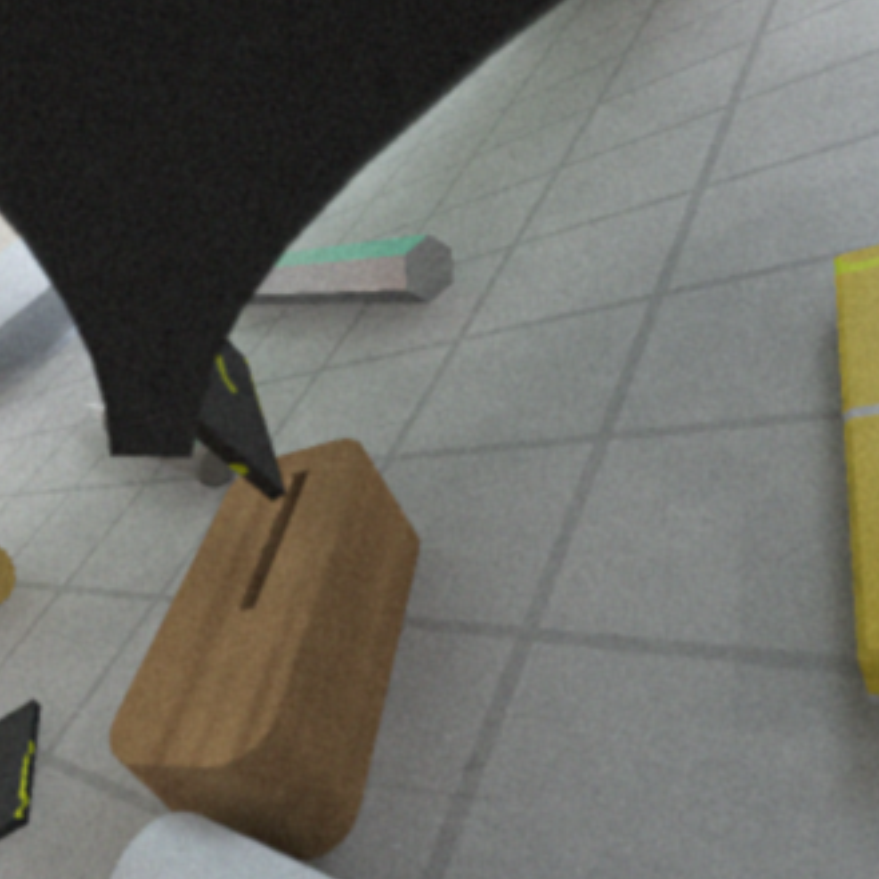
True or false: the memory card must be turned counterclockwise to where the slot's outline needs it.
False
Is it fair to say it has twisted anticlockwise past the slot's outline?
Yes
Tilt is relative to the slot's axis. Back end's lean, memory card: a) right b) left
b
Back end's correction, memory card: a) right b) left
a
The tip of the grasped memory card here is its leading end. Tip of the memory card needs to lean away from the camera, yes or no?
No
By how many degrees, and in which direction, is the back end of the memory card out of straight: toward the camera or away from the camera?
23°, toward the camera
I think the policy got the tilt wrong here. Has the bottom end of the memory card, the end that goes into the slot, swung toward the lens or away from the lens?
away
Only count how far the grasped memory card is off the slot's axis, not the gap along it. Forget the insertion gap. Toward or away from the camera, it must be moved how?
Toward the camera
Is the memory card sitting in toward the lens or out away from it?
out
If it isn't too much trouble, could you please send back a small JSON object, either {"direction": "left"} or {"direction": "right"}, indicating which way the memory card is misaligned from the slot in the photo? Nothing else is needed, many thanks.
{"direction": "right"}
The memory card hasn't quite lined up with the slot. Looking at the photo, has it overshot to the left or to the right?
It has overshot to the right.
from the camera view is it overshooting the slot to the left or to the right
to the right
